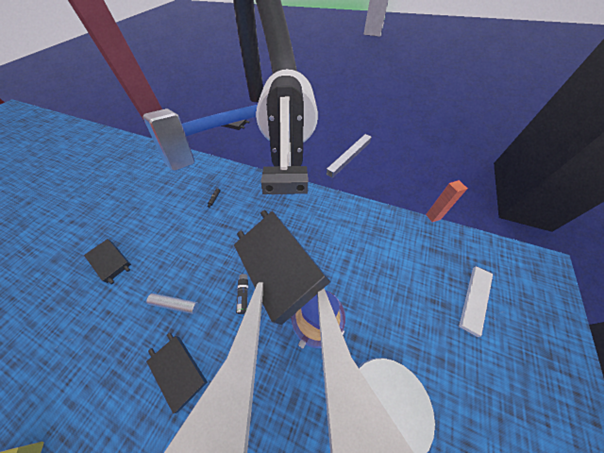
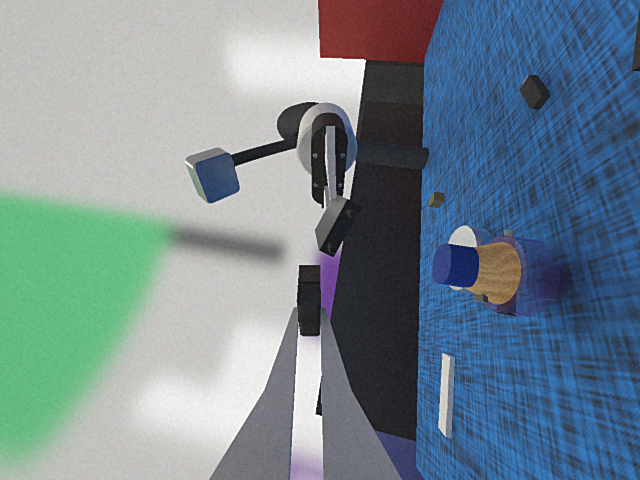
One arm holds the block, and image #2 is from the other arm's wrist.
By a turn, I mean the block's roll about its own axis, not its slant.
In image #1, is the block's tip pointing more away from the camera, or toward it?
away

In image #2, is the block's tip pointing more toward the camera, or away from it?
toward

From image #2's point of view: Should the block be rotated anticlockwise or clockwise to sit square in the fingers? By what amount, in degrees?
anticlockwise, 29 degrees
